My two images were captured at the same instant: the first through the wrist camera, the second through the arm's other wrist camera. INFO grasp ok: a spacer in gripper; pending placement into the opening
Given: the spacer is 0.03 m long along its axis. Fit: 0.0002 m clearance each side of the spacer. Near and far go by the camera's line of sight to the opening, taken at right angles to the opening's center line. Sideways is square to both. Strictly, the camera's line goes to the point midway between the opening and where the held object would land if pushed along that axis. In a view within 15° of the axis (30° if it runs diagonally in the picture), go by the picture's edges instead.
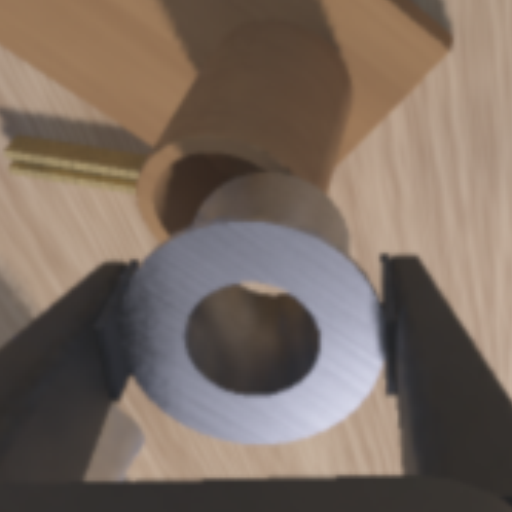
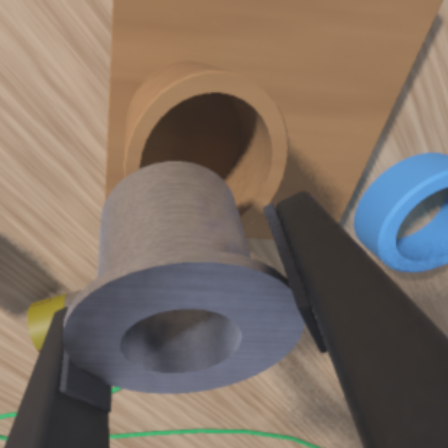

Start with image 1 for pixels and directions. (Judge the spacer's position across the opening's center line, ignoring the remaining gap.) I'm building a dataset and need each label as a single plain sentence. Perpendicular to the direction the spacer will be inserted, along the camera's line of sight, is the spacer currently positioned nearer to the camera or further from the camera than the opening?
It is positioned nearer to the camera.
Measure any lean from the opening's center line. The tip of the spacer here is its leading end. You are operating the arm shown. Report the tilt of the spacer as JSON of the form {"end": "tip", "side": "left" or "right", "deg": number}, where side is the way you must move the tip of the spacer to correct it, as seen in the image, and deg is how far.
{"end": "tip", "side": "right", "deg": 3}
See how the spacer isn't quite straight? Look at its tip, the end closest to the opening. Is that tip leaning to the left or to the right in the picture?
Left
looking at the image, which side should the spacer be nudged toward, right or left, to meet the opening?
left
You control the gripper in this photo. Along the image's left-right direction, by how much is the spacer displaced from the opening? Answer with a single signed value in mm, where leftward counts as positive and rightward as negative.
-9.9 mm
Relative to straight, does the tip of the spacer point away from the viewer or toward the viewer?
away
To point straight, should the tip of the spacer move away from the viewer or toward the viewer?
toward
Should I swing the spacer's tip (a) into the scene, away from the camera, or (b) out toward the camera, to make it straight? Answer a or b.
b
